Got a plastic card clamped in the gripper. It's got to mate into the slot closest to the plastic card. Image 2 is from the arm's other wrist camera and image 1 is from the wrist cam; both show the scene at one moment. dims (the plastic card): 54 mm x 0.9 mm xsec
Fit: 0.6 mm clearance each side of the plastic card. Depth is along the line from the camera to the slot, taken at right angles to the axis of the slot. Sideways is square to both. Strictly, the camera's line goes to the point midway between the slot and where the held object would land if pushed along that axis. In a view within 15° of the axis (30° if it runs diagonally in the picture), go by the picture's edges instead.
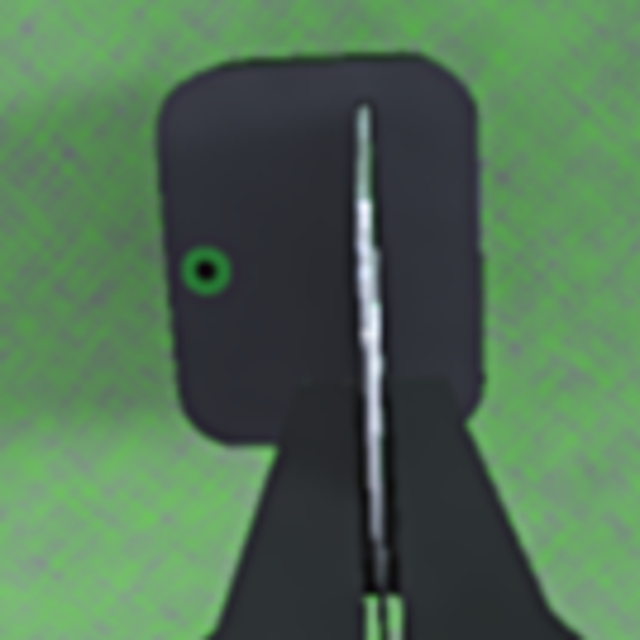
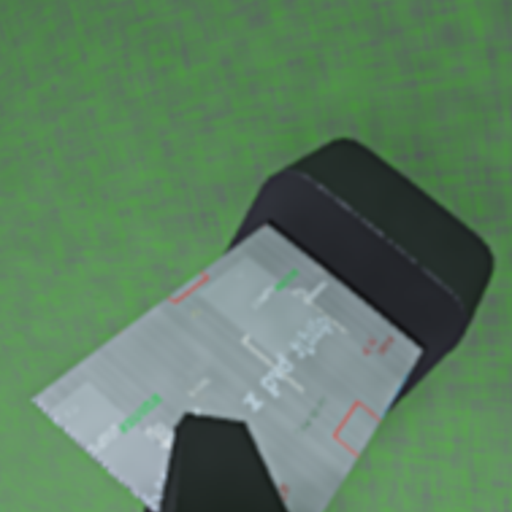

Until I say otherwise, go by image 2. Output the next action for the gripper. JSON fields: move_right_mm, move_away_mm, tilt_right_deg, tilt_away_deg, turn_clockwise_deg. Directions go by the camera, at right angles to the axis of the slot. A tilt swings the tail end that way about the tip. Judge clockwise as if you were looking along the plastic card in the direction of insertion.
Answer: {"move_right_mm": 0.0, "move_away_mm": 0.0, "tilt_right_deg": 0, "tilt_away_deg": 0, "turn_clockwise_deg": 0}
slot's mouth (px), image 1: (371, 264)
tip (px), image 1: (371, 266)
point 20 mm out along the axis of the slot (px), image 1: (373, 294)
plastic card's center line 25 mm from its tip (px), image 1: (372, 307)
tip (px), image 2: (343, 287)
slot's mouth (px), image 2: (346, 284)
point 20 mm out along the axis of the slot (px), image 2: (314, 318)
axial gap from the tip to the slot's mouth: 1.7 mm
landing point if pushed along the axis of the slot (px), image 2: (346, 284)
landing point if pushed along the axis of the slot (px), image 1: (371, 264)
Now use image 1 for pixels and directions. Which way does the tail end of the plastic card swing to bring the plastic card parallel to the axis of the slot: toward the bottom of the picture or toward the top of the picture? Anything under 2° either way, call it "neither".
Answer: neither
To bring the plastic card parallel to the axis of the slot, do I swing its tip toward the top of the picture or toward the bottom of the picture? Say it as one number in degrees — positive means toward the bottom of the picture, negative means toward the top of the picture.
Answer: 0
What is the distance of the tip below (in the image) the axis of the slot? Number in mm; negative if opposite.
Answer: 0.0
